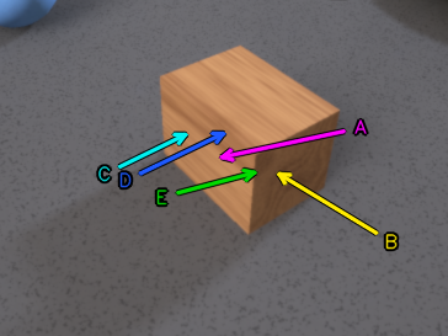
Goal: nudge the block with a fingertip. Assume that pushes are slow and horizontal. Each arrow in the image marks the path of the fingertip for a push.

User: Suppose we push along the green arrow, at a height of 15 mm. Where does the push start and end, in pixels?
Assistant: From [177, 192] to [254, 172]

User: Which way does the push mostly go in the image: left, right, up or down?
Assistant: right

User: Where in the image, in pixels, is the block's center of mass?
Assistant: [244, 133]

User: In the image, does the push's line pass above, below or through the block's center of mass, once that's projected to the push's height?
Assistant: Below it

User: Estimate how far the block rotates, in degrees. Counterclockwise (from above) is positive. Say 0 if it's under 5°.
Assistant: 26
